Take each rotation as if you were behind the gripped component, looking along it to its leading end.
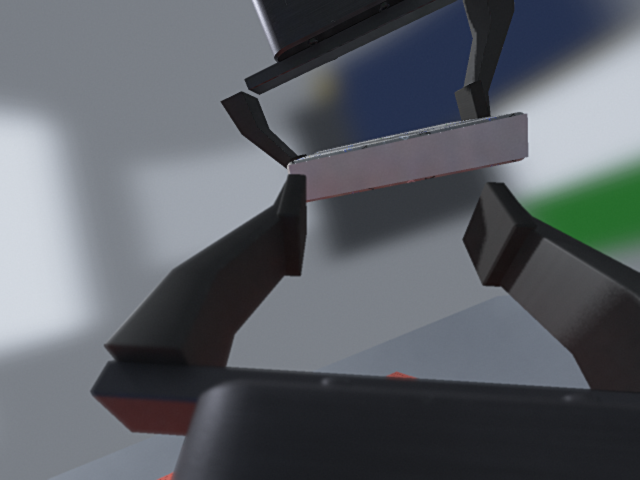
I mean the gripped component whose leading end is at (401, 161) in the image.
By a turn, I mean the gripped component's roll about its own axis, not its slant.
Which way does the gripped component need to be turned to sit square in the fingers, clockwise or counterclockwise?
clockwise
